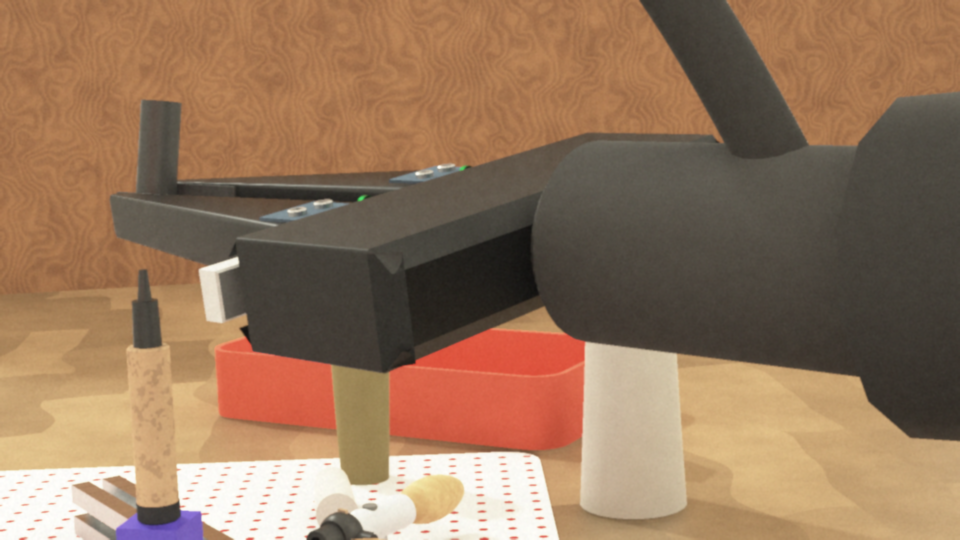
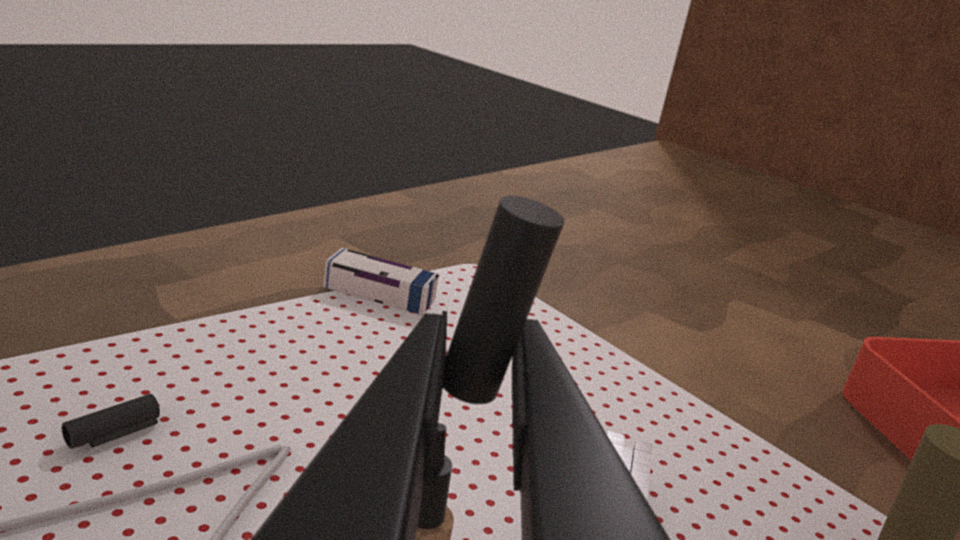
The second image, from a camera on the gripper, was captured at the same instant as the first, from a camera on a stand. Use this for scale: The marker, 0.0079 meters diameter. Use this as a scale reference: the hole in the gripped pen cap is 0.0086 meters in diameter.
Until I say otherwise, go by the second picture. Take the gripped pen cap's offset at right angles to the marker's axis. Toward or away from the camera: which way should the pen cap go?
Away from the camera
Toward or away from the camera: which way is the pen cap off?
Toward the camera
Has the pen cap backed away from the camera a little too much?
No
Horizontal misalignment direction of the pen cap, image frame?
right
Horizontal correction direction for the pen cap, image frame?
left
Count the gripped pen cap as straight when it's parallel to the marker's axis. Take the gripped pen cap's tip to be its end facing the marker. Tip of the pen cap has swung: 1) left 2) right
1
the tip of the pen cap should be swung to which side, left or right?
right
